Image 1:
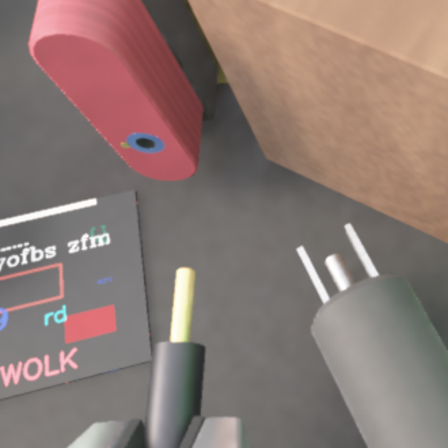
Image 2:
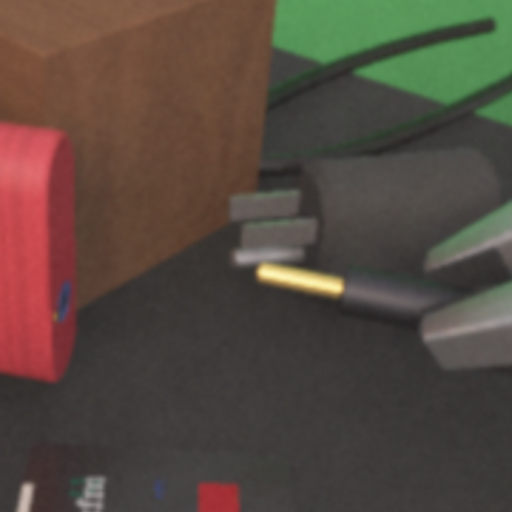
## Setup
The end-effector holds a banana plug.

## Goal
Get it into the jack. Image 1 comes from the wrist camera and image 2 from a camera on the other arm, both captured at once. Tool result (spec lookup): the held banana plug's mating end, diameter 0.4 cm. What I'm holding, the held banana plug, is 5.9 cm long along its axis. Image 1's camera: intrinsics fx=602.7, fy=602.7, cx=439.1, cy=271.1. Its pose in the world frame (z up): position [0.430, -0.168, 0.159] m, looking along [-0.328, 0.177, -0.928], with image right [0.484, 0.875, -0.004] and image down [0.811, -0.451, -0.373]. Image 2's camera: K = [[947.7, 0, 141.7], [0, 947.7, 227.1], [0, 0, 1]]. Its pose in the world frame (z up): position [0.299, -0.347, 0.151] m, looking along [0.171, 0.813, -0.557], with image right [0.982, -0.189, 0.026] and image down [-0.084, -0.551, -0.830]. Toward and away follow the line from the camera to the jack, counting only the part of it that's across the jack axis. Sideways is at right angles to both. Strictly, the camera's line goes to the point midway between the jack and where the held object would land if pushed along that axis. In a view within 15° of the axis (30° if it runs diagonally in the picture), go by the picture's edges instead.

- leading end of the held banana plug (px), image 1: (186, 269)
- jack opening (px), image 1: (145, 143)
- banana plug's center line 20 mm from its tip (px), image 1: (178, 356)
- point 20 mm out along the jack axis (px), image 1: (137, 212)
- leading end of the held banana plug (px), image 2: (258, 271)
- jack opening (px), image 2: (64, 301)
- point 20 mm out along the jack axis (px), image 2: (157, 317)
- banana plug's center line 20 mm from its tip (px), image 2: (353, 291)
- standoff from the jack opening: 38.3 mm
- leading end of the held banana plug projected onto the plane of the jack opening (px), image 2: (84, 243)
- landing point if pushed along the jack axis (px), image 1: (198, 128)

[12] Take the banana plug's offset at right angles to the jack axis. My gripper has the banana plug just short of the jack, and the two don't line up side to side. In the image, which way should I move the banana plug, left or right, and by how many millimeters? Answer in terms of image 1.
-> Left, 11.8 mm

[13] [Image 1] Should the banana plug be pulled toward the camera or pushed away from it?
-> pushed

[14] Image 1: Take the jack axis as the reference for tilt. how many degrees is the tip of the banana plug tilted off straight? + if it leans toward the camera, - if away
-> +3°
